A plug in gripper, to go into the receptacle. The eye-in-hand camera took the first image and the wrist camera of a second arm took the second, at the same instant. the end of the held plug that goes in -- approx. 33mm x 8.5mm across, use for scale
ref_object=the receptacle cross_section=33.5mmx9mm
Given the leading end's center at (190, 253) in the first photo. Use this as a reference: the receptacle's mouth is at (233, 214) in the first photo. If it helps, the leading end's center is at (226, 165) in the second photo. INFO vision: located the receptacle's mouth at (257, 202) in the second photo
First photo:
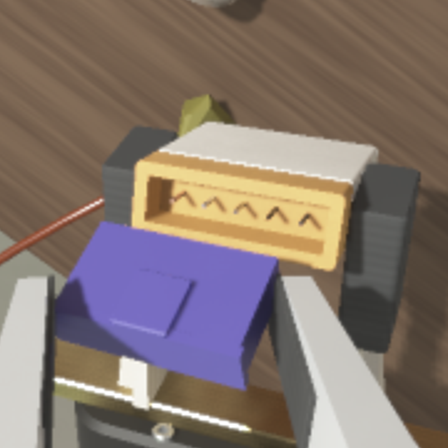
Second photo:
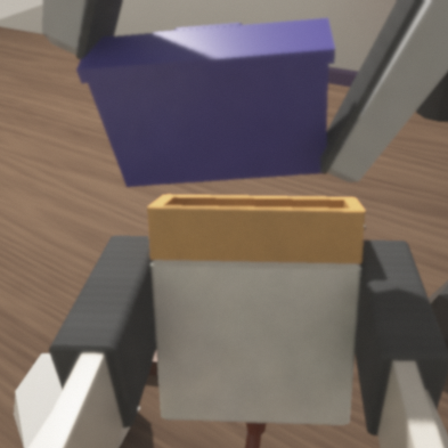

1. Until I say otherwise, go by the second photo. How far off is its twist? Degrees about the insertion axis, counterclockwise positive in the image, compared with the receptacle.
+2

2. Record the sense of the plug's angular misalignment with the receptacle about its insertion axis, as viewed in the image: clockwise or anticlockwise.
anticlockwise
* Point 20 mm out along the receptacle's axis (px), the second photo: (257, 88)
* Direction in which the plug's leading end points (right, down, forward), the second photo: [0.07, 0.63, 0.77]

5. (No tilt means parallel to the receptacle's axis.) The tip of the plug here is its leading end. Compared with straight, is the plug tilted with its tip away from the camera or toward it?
It's tilted with its tip away from the camera.
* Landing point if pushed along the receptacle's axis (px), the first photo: (203, 241)
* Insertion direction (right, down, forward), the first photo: [0.37, -0.26, 0.89]
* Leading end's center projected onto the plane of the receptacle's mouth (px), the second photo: (226, 208)
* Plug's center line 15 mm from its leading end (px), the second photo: (212, 84)
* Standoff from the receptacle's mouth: 7 mm

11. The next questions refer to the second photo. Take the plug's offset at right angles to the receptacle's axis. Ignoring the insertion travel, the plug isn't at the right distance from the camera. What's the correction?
Move it farther from the camera.

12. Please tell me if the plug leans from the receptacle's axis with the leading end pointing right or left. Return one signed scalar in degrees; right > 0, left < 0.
+6

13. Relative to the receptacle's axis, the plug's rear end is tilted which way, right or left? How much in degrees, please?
6° left
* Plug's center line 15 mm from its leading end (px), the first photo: (157, 319)

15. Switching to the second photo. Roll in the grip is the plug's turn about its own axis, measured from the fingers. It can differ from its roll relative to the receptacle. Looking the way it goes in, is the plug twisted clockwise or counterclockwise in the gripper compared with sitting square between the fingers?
It's twisted counterclockwise in the gripper.
